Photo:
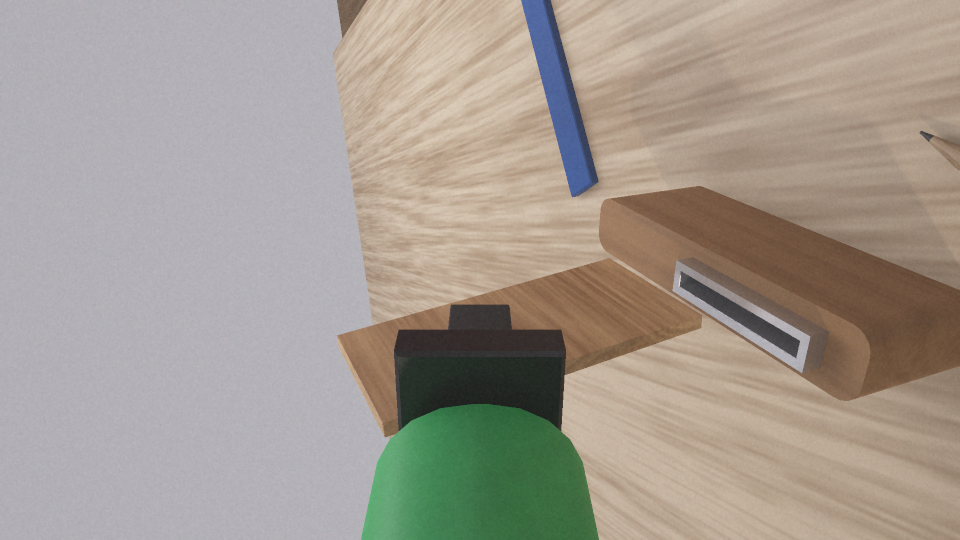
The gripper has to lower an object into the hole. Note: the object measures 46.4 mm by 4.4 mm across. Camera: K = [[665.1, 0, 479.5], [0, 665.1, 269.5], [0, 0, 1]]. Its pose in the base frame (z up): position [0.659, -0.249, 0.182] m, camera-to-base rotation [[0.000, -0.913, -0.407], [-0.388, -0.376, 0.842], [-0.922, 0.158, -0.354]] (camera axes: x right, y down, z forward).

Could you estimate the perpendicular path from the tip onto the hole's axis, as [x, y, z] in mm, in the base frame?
[3.6, -26.5, 0.0]
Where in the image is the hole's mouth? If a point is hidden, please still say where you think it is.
(732, 310)
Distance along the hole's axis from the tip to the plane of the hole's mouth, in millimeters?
8.2 mm
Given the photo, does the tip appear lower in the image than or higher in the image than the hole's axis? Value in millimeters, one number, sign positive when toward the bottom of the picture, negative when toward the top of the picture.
-11.3
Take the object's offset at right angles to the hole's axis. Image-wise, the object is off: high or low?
High
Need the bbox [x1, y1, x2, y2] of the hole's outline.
[679, 271, 799, 358]
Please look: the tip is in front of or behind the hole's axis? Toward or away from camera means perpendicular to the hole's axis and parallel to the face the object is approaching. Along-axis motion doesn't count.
Behind
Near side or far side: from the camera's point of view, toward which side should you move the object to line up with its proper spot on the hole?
Near side
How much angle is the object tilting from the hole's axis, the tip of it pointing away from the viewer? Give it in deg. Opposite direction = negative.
-1
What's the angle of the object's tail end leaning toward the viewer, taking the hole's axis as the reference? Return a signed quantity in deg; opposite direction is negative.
-1
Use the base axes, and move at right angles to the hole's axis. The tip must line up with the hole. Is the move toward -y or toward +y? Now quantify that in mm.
26.5 mm -y
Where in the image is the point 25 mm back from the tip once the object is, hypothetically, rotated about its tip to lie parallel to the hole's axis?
(584, 303)
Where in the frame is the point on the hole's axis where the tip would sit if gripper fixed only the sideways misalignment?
(709, 316)
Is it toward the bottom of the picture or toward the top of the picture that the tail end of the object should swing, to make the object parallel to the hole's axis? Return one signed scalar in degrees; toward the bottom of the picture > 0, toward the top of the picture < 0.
-5
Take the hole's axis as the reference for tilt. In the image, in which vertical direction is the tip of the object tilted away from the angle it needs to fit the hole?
Up
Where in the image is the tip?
(651, 289)
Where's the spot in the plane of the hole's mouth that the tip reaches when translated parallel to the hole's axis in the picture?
(673, 285)
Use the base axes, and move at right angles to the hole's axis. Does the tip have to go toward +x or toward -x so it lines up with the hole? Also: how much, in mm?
3.6 mm +x
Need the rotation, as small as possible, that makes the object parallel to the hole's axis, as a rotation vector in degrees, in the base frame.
[-2, 5, 0]
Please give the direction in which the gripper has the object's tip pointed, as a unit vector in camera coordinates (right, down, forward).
[0.91, -0.24, 0.34]
